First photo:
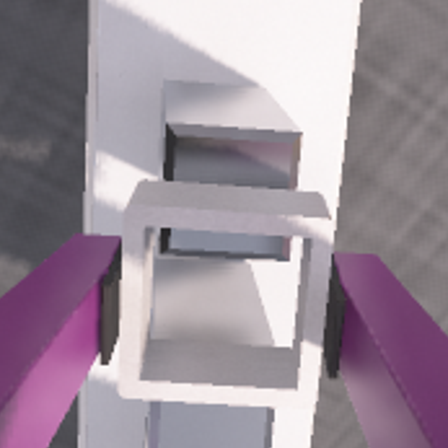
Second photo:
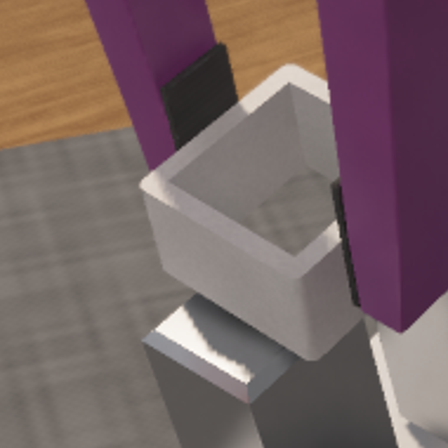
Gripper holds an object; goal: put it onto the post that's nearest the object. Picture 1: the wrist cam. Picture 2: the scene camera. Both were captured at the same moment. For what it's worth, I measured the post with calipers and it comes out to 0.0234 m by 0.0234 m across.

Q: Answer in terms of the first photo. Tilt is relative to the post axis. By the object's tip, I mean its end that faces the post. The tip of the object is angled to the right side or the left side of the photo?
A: It is angled to the right side.

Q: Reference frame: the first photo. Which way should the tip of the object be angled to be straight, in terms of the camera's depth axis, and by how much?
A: Toward the camera, 2°

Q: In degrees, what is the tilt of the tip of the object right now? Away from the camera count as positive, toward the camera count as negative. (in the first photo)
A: +2°

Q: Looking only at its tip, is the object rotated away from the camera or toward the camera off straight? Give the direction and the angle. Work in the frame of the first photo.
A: Away from the camera, 2°

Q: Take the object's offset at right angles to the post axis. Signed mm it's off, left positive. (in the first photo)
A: 4 mm

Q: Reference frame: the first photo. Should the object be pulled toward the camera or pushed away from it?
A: pulled

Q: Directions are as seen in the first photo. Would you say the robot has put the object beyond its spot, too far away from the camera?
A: Yes

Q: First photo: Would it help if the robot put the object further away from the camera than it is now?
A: No
